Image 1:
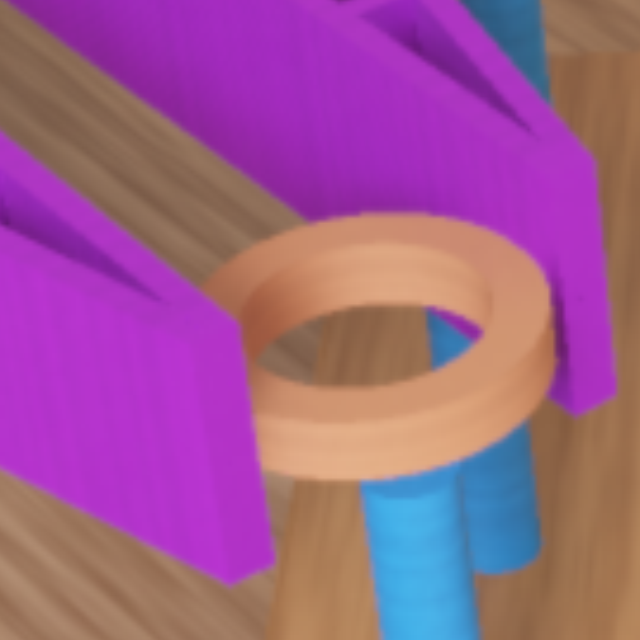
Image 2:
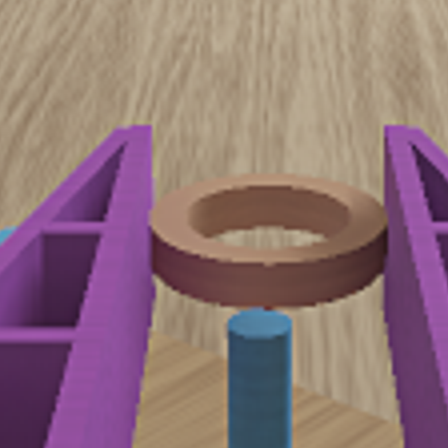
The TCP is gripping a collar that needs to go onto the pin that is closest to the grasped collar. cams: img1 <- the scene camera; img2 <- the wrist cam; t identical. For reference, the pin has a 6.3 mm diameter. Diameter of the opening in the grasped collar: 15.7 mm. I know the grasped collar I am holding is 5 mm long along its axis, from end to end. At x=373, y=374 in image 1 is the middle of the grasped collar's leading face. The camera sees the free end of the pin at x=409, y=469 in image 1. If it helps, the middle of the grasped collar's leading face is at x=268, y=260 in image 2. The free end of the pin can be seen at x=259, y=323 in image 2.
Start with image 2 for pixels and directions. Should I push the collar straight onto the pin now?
Yes. It's lined up and straight, so guide it straight on.
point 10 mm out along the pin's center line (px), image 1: x=391, y=338
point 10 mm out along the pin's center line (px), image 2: x=259, y=225
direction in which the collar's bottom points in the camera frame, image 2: [0.00, 0.97, 0.25]
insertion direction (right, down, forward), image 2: [0.00, 0.97, 0.25]
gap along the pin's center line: 0.0070 m
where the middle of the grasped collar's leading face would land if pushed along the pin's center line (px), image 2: x=268, y=328
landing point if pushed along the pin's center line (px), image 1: x=386, y=465
